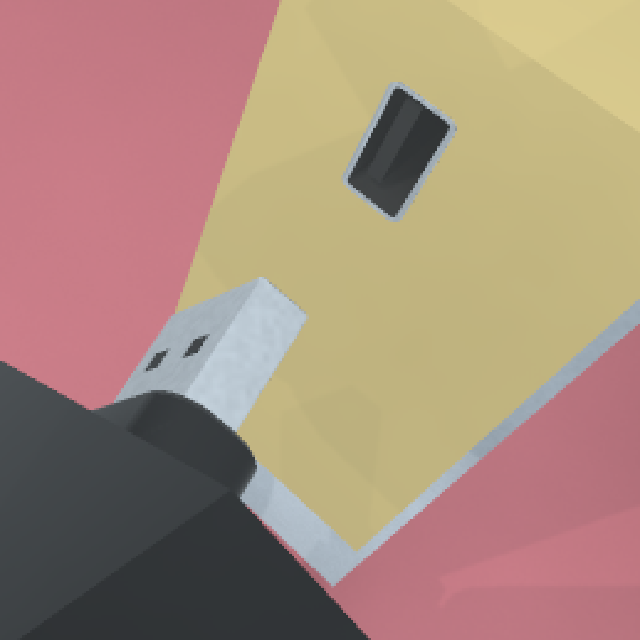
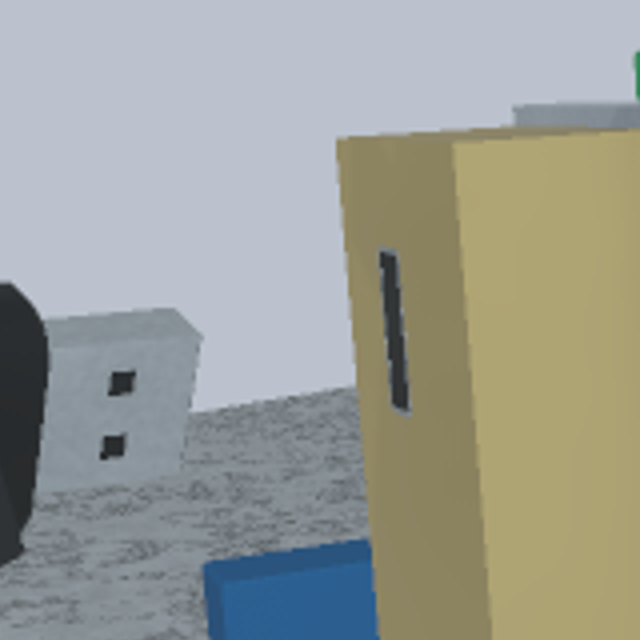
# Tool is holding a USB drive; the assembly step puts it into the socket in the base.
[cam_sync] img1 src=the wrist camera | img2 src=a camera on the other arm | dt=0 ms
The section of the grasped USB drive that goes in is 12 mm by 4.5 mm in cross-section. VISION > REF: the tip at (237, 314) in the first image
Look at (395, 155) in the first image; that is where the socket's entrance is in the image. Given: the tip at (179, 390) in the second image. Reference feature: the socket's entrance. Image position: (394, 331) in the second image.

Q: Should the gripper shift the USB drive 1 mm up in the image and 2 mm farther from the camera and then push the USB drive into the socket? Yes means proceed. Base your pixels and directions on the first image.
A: No. That move goes the wrong way. Tilt the USB drive's rear end 14° up in the image and 5° farther from the camera, pivoting on its tip. Turn it 25° counterclockwise, as seen from its rear end. Move the USB drive 1 mm up in the image and 2 mm closer to the camera. Then push it straight in.
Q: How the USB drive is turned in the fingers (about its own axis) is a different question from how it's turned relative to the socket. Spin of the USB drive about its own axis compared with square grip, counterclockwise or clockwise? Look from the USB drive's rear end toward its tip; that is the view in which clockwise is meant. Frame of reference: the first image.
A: counterclockwise
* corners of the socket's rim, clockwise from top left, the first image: (396, 84), (452, 125), (394, 219), (346, 181)
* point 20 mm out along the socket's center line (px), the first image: (202, 320)
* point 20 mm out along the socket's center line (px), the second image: (126, 361)
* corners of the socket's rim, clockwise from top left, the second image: (379, 251), (396, 255), (410, 413), (392, 405)
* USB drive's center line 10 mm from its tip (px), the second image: (45, 407)
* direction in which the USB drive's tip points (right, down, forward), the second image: [0.72, -0.11, 0.68]
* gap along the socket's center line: 17 mm
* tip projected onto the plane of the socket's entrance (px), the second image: (400, 364)
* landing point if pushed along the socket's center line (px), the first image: (392, 180)
